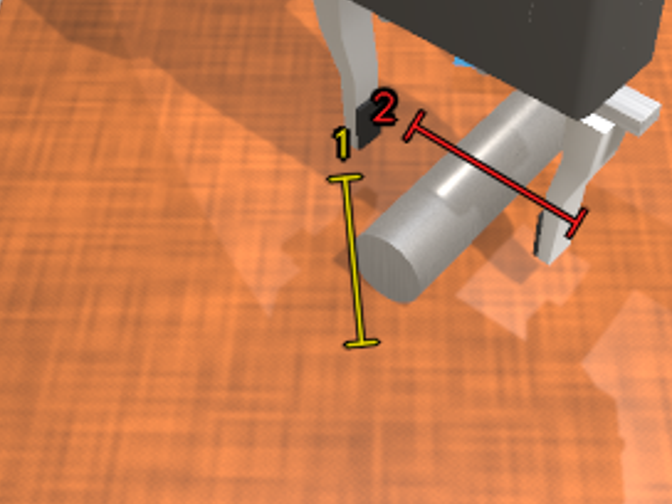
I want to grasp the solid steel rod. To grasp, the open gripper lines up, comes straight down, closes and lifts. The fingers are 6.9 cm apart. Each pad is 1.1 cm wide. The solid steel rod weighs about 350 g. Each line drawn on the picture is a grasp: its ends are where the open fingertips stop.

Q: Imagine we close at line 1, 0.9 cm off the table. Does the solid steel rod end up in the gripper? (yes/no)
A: no
